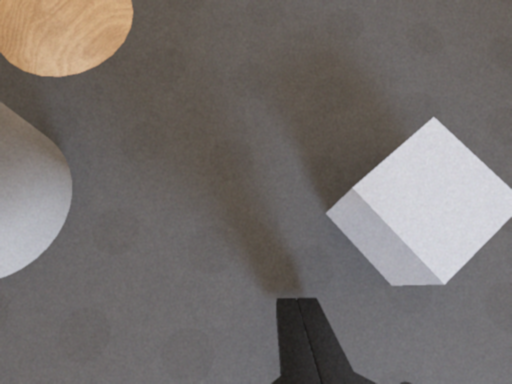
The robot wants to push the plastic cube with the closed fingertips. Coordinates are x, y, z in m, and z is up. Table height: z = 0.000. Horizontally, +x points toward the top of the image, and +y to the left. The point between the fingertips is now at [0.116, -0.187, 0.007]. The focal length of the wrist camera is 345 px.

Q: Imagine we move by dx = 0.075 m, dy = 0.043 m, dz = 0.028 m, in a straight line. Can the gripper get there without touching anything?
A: Yes

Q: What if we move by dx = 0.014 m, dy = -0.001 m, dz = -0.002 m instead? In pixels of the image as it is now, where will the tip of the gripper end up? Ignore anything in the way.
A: [296, 273]
